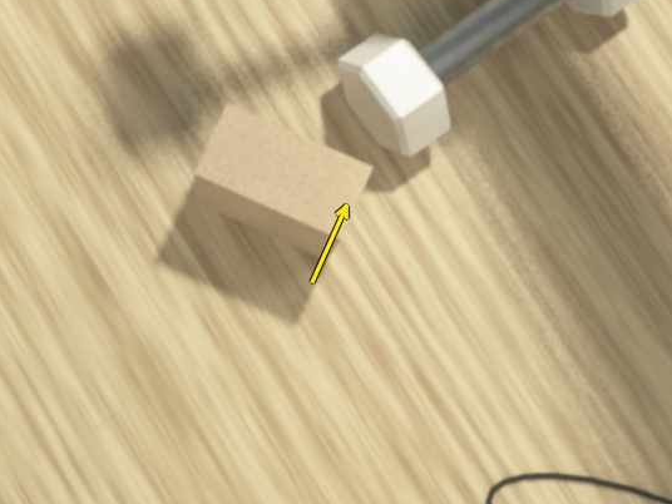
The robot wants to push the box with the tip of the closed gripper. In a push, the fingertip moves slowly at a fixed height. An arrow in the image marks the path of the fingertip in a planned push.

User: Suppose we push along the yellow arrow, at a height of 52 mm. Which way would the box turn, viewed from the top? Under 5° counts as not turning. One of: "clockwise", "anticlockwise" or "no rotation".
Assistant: anticlockwise
